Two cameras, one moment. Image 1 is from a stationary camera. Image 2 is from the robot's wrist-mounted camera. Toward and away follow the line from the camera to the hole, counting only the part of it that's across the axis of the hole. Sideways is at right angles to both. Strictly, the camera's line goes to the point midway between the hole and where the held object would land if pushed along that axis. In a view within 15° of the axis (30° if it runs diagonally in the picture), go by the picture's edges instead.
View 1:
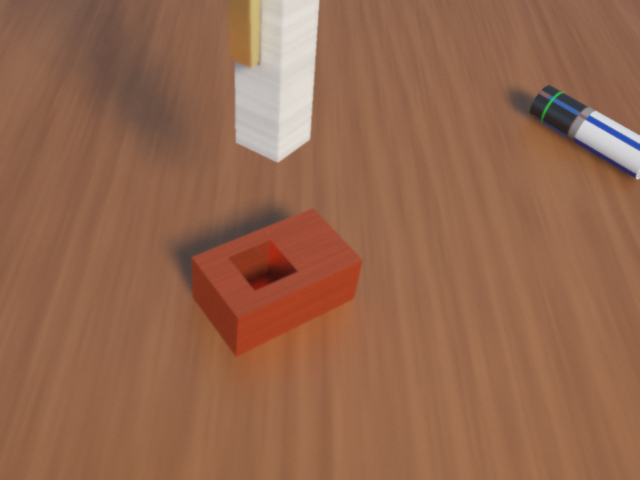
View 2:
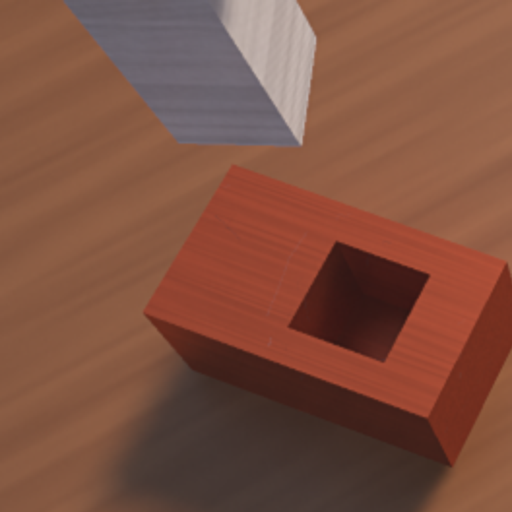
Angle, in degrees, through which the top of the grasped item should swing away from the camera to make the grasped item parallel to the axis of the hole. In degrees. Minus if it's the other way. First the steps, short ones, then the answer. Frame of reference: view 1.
If it were straight, the grasped item would be seen about 52° from end-on
It's seen about 56° from end-on
Its top leans 56 - 52 = 4° away from the camera, so its tip points toward the camera
Final answer: -4
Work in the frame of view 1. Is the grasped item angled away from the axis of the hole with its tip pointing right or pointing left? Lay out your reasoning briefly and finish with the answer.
Tip at [273, 140]
30 mm back along its center line: [276, 20]
If it were straight, that would be at [282, 26]
The difference has a component of 6.7 px left
At about 4.79 px/mm, that's 6.7 / 4.79 = 1.4 mm
Its top leans asin(1.4 / 30) = 3° that way, so its tip points right
Final answer: Right
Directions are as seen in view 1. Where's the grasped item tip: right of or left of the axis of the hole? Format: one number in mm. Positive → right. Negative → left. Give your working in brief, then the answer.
Tip at [273, 140], hole at [262, 264]
Gap along the axis ≈ 43.7 mm
Pushed straight in, it lands at [262, 264]
Its miss has a component of 0.2 px left
Scale that way ≈ 3.58 px/mm
Offset = 0.2 / 3.58 = 0.1 mm
Final answer: -0.1
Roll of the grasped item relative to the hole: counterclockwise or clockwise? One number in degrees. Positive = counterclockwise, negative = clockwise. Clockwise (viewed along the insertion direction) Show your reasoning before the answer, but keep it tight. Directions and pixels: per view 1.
Across its tip, its midline runs from [252, 131] to [294, 150]
Matched to the hole, that would run from [259, 128] to [287, 153]
So it's rolled about 19° counterclockwise
Final answer: 19
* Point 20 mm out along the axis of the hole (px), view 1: [267, 212]
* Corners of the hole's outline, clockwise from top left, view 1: [227, 257], [270, 239], [298, 271], [254, 291]
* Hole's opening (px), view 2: [359, 300]
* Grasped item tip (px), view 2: [248, 90]
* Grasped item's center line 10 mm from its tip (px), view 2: [207, 28]
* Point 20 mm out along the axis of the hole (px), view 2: [316, 218]
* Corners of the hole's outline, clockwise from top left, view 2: [336, 240], [430, 274], [384, 363], [287, 327]
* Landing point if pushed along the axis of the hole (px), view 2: [359, 301]
